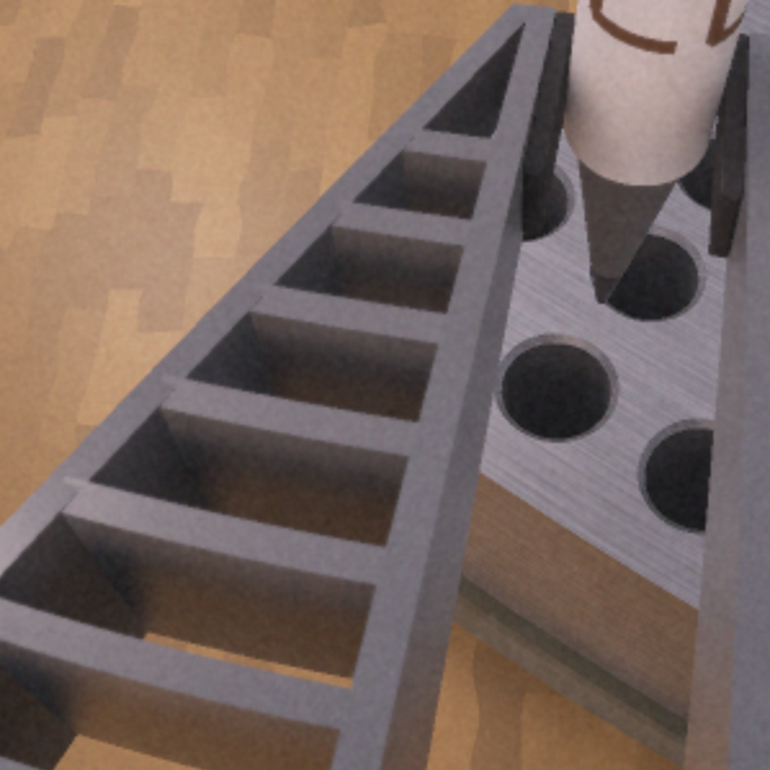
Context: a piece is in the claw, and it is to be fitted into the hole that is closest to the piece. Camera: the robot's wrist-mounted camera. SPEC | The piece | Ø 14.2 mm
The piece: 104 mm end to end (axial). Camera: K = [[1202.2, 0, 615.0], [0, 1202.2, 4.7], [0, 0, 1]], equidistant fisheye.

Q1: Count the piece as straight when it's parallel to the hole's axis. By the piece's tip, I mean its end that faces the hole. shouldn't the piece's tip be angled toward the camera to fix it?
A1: yes

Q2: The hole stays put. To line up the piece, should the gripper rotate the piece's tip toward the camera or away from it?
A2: Rotate the tip 2.0° toward the camera.

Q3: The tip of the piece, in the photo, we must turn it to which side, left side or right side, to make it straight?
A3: right

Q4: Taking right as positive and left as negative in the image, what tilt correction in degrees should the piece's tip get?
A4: 2.6°

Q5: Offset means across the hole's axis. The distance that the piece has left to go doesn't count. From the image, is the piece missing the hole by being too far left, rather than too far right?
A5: No

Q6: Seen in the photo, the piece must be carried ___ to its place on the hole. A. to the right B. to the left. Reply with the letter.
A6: B

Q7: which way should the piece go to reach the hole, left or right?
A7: left
